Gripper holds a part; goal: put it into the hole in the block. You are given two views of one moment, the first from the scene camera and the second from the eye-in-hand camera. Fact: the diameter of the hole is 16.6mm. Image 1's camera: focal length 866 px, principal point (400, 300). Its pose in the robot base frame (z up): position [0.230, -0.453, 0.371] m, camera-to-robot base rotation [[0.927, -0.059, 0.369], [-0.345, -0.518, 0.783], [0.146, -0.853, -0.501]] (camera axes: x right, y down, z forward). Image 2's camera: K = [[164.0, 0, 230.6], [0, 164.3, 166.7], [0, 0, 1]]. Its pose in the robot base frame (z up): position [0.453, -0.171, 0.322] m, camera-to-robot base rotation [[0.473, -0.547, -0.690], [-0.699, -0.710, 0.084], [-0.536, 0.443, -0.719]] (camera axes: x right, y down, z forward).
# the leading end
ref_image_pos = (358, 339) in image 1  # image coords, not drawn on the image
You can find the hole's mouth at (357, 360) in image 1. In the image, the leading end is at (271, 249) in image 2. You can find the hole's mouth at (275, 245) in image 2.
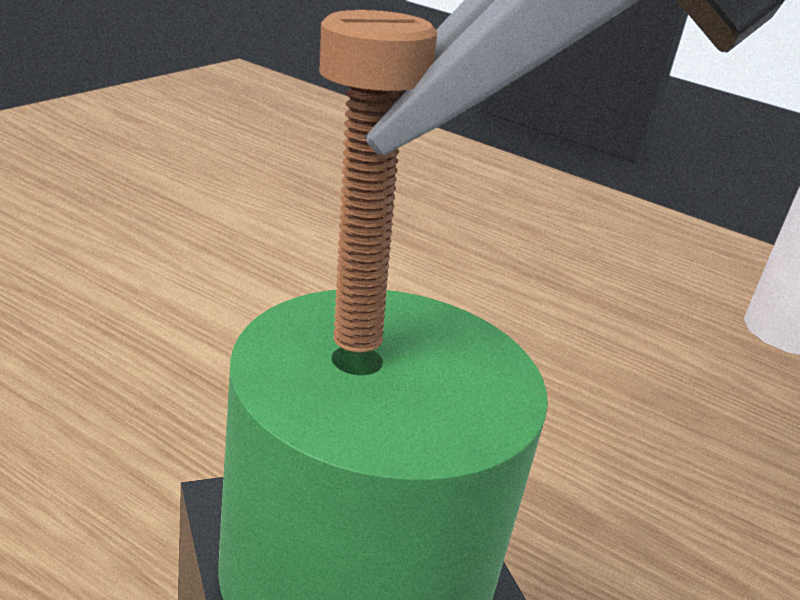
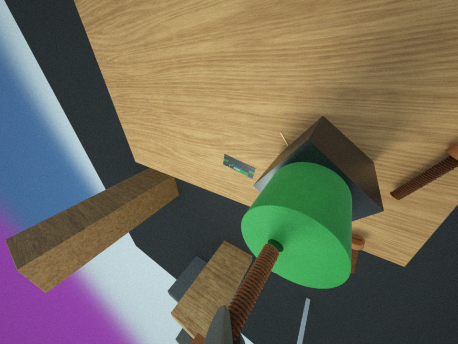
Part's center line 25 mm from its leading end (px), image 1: (362, 269)
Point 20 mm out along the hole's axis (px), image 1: (365, 306)
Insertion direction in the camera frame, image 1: [-0.15, 0.85, 0.50]
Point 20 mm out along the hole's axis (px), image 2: (267, 263)
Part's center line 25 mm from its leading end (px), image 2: (259, 272)
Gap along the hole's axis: 7 mm
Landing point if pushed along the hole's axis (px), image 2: (274, 244)
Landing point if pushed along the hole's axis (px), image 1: (355, 356)
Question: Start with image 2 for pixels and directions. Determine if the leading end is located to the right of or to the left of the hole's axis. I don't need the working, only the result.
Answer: Left
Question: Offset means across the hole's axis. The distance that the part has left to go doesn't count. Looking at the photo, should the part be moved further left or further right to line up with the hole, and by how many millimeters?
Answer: Further right, 2 mm
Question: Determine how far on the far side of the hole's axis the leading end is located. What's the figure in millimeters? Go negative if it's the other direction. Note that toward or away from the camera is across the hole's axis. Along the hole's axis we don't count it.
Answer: -1
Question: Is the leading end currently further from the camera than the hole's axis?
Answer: No
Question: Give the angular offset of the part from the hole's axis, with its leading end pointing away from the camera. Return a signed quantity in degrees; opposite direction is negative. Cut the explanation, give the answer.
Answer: -1
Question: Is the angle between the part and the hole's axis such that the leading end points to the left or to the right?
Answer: Right
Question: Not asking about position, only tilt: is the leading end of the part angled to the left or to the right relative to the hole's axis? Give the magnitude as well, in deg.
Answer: 4° right
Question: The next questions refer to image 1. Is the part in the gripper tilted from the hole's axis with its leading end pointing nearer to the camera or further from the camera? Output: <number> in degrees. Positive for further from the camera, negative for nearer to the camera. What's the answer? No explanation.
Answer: -1
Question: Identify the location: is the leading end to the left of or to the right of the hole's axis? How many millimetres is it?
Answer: 1 mm left
